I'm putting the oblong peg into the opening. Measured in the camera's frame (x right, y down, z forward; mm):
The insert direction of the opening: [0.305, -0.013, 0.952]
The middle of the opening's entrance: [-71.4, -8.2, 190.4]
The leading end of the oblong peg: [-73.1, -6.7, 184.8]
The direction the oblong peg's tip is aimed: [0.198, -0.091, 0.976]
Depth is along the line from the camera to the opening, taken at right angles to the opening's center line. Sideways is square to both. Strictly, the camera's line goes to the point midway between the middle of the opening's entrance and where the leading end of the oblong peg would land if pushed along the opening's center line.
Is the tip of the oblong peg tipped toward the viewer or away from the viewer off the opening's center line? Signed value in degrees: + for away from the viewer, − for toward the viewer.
+6
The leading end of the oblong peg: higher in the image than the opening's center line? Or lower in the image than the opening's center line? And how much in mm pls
lower, 1.4 mm
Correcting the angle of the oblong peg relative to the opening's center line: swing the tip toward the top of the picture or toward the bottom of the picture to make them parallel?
down
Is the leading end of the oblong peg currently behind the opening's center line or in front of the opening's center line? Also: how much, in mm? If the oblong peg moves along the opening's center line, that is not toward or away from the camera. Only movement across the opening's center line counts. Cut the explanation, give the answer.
in front, 0.2 mm
